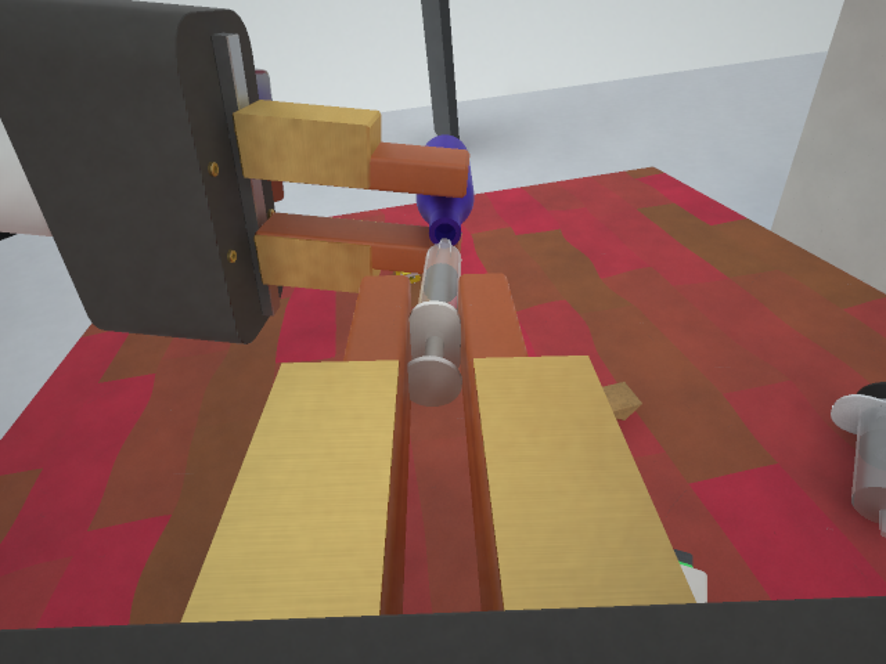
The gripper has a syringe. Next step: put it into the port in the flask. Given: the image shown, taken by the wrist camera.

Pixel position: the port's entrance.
[445, 233]
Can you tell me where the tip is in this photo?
[445, 243]
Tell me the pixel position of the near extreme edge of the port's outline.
[445, 223]
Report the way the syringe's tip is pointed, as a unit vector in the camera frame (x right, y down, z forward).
[0.04, -0.58, 0.82]
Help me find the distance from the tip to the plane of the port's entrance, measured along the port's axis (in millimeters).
13.8 mm
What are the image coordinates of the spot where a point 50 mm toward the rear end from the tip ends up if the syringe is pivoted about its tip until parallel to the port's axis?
[445, 326]
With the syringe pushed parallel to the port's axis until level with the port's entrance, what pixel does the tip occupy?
[445, 227]
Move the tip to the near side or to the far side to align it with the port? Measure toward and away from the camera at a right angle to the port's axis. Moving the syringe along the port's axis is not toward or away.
Far side
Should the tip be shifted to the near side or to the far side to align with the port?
Far side
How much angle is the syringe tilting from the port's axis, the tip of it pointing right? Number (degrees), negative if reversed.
+3
